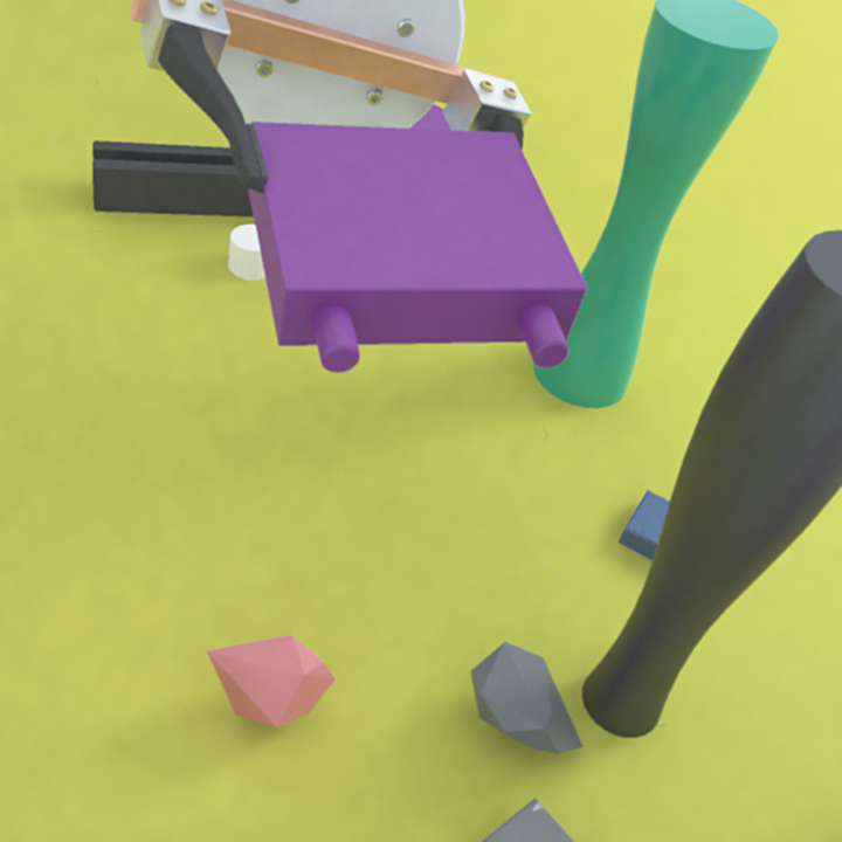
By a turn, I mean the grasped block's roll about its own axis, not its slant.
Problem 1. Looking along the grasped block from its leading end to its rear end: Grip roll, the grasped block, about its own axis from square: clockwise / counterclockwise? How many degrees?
Counterclockwise, 14°
